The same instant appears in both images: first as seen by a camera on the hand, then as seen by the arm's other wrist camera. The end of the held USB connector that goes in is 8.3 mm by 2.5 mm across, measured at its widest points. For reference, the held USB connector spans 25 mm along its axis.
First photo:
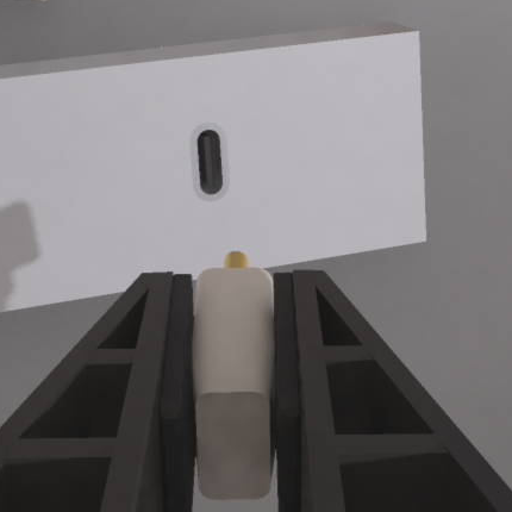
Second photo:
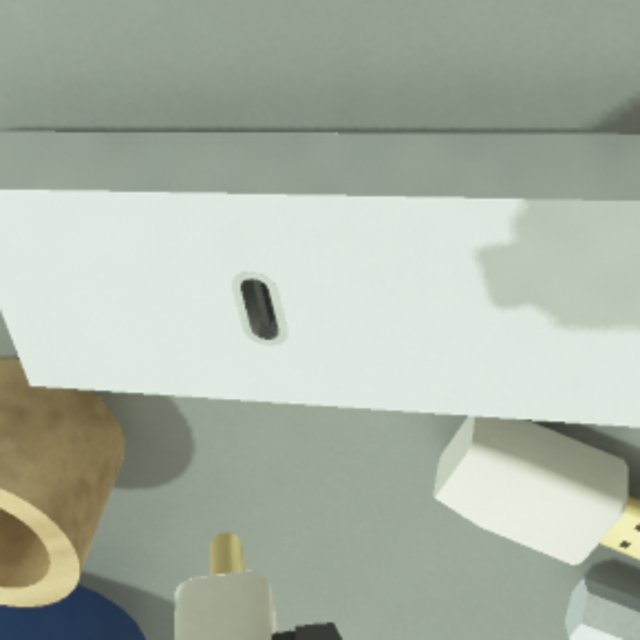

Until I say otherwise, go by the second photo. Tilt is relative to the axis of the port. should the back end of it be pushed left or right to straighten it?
left
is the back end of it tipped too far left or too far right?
right
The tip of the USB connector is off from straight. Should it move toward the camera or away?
toward
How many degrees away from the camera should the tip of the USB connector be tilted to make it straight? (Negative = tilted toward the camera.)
-17°
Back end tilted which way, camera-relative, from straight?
Toward the camera.
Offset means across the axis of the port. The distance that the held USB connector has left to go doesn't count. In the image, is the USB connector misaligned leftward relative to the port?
No
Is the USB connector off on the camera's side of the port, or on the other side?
the camera's side
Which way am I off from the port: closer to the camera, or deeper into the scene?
Closer to the camera.
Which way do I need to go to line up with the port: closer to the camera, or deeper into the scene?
Deeper into the scene.
